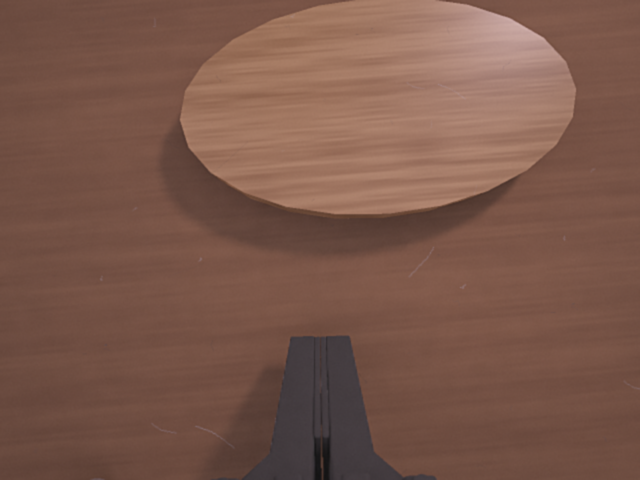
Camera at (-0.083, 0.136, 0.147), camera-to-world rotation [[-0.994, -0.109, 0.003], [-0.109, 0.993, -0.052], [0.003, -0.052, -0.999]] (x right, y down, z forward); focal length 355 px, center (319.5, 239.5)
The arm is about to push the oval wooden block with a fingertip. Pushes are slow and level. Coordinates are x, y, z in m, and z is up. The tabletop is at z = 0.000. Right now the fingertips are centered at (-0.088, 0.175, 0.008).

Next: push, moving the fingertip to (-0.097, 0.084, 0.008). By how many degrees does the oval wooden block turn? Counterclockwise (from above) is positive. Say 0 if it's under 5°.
0

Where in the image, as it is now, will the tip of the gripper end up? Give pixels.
(368, 133)

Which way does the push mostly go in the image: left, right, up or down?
up
